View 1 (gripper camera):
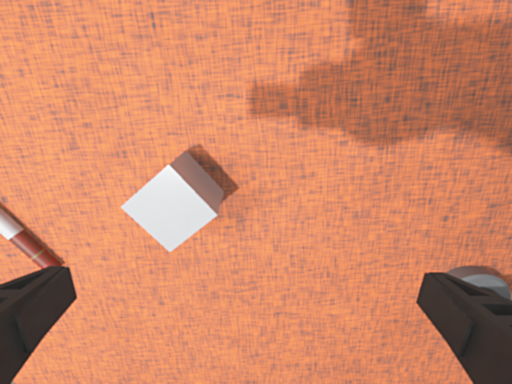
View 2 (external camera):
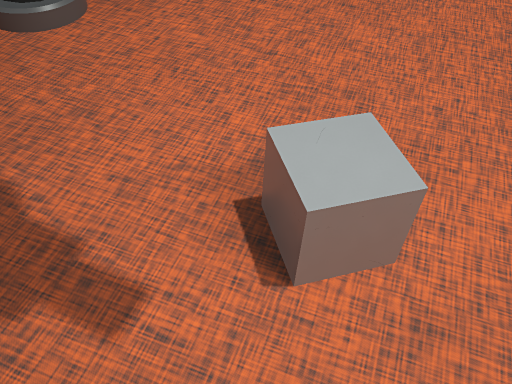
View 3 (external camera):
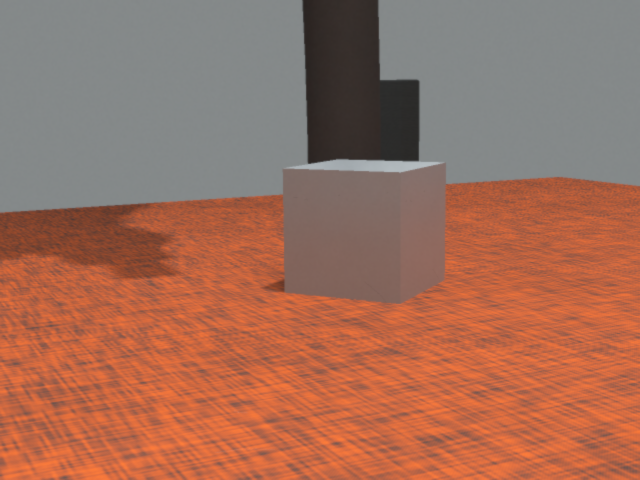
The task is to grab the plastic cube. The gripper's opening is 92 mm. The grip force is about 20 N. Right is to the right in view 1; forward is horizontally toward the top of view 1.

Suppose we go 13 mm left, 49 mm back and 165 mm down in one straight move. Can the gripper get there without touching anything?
No.
